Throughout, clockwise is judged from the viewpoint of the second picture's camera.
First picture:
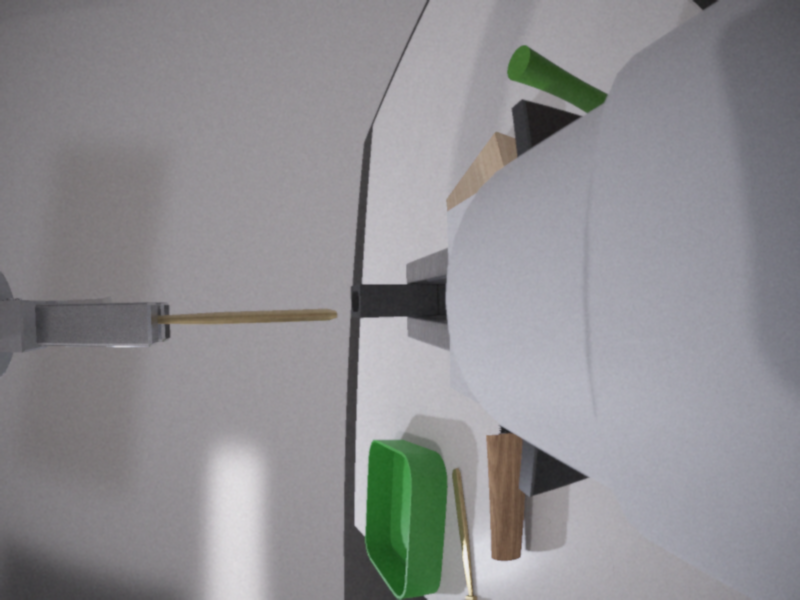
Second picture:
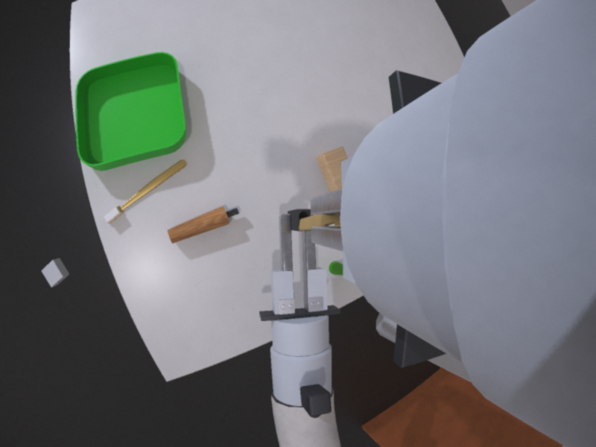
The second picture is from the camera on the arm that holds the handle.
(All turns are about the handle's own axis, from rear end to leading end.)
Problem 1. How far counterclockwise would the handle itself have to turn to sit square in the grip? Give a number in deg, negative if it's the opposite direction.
9.5
